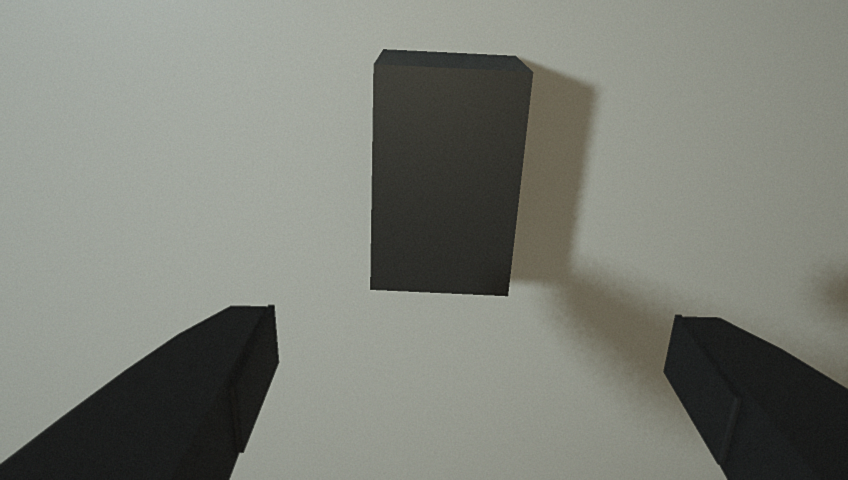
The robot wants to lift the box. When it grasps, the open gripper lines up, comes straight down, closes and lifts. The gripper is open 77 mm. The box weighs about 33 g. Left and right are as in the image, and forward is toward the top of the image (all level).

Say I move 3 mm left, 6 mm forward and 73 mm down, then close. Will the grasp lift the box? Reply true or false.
false

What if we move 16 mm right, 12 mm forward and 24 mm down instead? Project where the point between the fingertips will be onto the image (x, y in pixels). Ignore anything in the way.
[537, 234]

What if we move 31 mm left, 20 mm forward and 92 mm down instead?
[361, 131]

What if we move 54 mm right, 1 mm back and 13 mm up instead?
[782, 387]

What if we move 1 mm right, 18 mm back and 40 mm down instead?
[464, 316]

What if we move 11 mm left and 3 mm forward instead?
[416, 326]

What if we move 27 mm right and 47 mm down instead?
[565, 244]

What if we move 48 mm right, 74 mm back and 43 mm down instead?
[613, 472]

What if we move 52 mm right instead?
[738, 339]
